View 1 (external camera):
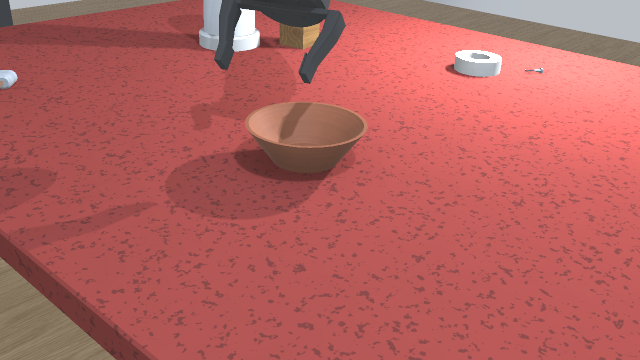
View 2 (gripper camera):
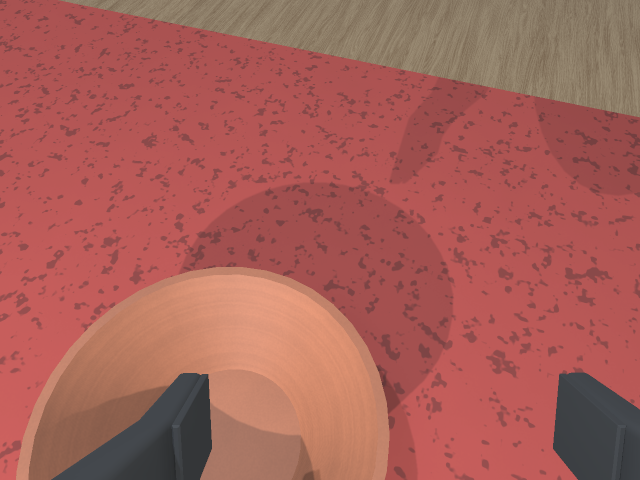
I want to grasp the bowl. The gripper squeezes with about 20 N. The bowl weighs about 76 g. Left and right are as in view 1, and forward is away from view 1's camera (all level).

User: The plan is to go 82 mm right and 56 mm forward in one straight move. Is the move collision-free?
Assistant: Yes.
